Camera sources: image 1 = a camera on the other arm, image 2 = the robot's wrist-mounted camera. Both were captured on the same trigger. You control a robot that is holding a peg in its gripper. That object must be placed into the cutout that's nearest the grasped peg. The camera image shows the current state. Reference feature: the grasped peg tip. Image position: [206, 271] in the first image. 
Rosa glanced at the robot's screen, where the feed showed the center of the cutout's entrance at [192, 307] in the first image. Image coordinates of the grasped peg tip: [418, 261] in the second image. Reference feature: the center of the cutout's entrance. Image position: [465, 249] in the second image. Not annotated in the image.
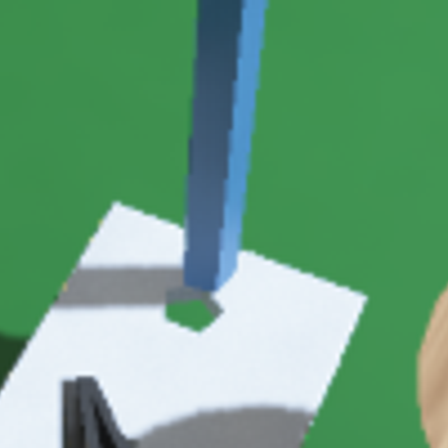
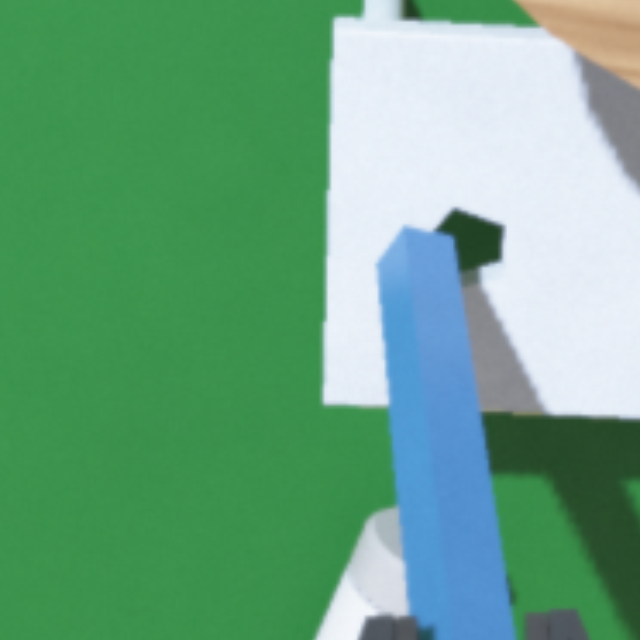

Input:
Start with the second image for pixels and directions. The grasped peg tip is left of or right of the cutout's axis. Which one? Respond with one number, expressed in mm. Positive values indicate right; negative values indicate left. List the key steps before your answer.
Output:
Tip at [418, 261], cutout at [465, 249]
Gap along the axis ≈ 3.8 mm
Pushed straight in, it lands at [418, 247]
Its miss has a component of 46.9 px left
Scale that way ≈ 8.43 px/mm
Offset = 46.9 / 8.43 = 5.6 mm
Final answer: -5.6
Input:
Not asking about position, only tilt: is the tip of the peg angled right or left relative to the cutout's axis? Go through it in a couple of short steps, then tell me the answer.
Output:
Tip at [418, 261]
50 mm back along its center line: [449, 505]
If it were straight, that would be at [417, 476]
The difference has a component of 32.1 px right
At about 10.17 px/mm, that's 32.1 / 10.17 = 3.2 mm
Its tail end leans asin(3.2 / 50) = 4° that way, so its tip points left
Final answer: Left
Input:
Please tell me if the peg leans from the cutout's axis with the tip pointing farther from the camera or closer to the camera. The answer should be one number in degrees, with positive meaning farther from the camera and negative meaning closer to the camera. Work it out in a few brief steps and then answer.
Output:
If it were straight, the peg would be seen about 25° from end-on
It's seen about 29° from end-on
Its tail end leans 29 - 25 = 4° farther from the camera, so its tip points closer to the camera
Final answer: -4
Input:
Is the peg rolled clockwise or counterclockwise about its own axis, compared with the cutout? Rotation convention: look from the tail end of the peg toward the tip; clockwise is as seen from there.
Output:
Counterclockwise
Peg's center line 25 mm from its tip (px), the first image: [214, 173]
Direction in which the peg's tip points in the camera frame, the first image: [0.07, 0.57, 0.82]
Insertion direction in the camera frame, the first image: [-0.02, 0.59, 0.80]
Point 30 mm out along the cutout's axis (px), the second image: [469, 366]
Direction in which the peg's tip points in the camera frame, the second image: [-0.09, -0.59, 0.80]
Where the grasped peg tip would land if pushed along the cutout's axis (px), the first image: [203, 284]
